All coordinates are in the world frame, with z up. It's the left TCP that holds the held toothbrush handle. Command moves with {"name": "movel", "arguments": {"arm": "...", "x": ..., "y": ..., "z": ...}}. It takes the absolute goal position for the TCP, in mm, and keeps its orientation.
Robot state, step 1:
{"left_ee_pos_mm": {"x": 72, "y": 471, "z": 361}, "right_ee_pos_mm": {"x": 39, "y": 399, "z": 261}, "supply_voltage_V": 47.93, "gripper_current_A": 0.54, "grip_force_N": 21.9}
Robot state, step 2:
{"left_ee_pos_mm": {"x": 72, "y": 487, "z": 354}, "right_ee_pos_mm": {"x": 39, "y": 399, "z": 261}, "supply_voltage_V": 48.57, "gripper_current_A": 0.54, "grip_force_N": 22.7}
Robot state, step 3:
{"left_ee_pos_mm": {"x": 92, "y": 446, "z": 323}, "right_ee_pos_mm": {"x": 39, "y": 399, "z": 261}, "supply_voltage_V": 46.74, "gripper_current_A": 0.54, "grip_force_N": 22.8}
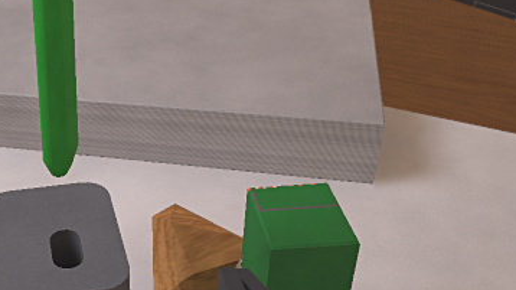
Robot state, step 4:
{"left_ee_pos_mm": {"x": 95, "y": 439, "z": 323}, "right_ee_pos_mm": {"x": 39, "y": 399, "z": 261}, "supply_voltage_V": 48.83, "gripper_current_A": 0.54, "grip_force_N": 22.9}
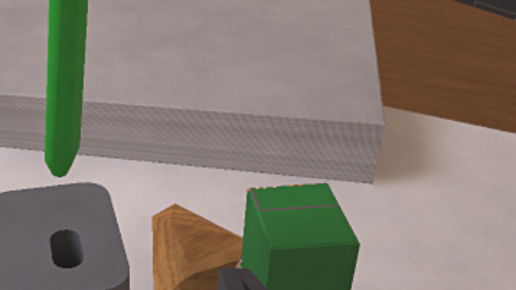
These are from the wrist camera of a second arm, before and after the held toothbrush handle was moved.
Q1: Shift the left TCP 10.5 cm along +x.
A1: {"name": "movel", "arguments": {"arm": "left", "x": 200, "y": 439, "z": 323}}
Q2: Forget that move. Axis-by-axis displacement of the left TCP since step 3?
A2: {"x": 3, "y": -7, "z": 0}
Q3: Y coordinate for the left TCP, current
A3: 439 mm
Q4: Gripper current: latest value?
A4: 0.54 A
